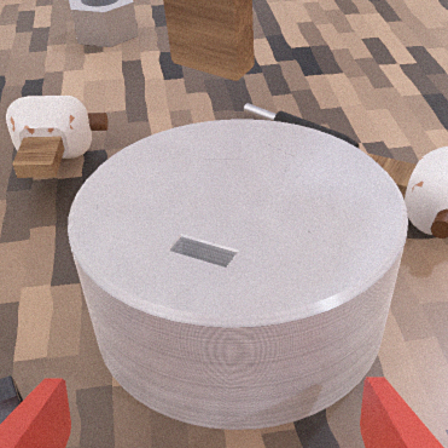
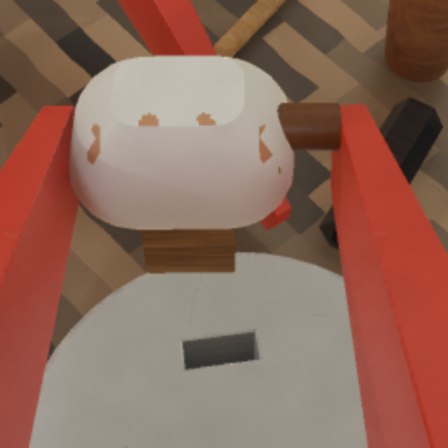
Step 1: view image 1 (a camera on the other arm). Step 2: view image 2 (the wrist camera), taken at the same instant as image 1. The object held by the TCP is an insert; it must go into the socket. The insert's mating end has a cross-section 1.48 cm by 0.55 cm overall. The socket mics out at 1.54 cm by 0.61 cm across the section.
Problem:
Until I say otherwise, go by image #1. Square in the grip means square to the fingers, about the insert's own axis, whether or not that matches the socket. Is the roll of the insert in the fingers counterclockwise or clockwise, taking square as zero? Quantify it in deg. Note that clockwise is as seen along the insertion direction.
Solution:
0 degrees
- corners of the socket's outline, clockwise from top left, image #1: (181, 234), (237, 251), (225, 266), (168, 249)

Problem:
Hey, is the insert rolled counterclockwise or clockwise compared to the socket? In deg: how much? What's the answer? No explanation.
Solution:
clockwise, 8 degrees
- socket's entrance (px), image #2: (220, 349)

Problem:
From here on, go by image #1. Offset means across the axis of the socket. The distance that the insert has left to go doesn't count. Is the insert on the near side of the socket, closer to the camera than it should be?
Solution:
Yes
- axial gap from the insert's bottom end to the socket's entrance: 44 mm
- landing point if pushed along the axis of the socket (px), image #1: (221, 252)
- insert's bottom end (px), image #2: (191, 259)
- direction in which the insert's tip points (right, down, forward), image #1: [0.06, 0.59, 0.81]

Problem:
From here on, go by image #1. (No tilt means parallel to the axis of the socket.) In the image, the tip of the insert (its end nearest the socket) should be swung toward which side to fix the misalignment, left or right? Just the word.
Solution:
left

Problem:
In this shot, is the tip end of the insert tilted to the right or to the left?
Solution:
It's tilted to the right.
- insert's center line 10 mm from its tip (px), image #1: (207, 7)
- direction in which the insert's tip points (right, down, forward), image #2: [0.01, 0.66, 0.75]
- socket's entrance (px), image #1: (202, 250)
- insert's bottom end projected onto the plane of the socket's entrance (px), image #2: (198, 356)
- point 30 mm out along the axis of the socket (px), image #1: (193, 132)
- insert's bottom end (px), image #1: (212, 65)

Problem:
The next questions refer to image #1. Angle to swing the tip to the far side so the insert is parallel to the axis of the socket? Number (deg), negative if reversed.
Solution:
-4

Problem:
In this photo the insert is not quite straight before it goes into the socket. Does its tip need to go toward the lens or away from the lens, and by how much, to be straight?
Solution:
Toward the lens, 4°
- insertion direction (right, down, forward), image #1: [0.02, 0.65, 0.76]
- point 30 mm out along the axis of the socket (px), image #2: (219, 286)
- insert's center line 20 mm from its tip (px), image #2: (186, 190)
